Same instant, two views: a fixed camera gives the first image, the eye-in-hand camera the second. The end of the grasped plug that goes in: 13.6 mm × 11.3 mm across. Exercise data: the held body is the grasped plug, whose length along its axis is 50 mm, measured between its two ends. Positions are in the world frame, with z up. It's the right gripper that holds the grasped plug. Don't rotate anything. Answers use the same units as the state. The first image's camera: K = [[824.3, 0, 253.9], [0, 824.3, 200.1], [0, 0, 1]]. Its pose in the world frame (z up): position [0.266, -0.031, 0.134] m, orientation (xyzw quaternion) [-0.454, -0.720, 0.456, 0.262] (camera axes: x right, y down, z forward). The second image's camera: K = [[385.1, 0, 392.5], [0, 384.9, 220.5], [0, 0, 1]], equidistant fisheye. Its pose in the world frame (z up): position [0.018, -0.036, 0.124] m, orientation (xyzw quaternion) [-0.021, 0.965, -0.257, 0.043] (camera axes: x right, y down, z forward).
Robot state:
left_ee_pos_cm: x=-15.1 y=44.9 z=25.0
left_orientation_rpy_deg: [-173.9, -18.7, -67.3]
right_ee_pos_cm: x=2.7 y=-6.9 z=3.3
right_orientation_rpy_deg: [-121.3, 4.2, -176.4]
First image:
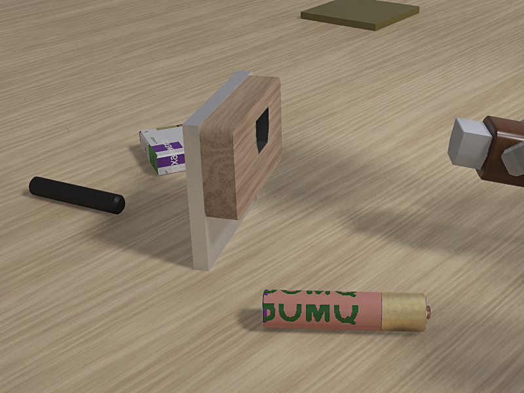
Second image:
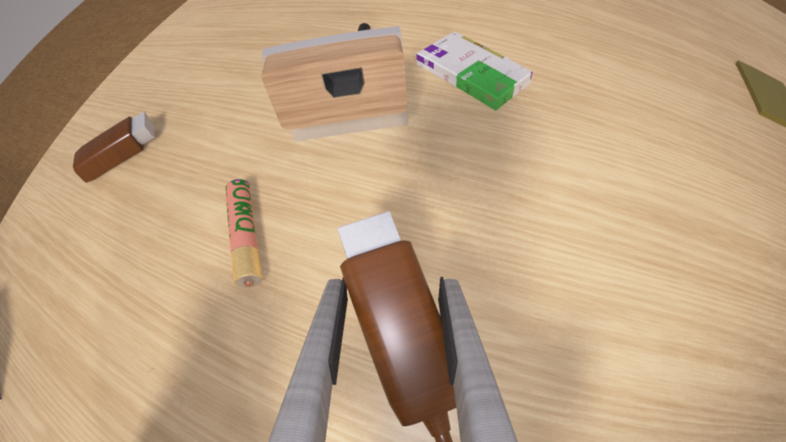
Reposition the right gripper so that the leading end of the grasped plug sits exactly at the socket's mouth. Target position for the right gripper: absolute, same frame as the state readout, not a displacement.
x=4.1 y=-12.7 z=3.3

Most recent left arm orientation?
[-173.9, -18.7, -67.3]

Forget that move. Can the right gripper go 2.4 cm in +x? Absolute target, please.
x=5.1 y=-6.9 z=3.3
